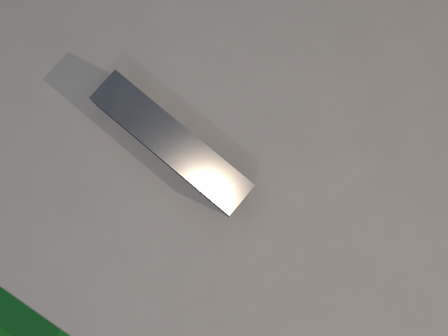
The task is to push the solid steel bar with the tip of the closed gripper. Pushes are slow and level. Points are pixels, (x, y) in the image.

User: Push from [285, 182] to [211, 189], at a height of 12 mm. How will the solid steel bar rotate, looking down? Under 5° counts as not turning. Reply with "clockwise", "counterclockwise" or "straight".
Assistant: clockwise
